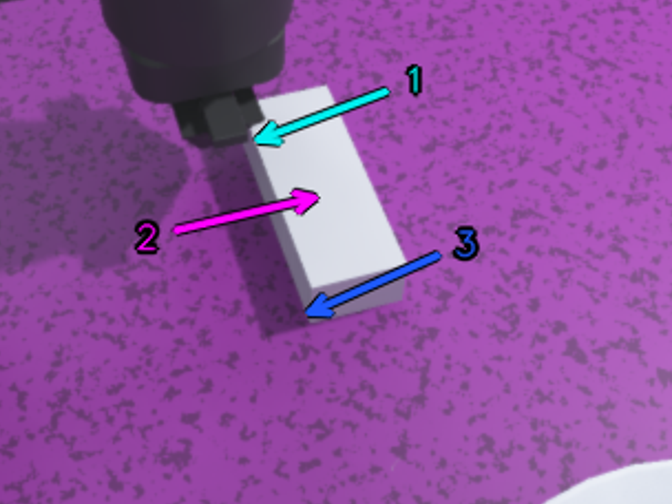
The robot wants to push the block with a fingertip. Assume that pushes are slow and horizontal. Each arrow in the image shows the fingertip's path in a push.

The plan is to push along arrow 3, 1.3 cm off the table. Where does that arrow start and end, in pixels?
From (437, 255) to (310, 312)

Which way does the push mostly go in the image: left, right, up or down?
left

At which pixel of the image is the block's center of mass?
(318, 198)

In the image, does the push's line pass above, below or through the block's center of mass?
Below it

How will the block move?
It slides, and turns clockwise by about 40° (seen from above).
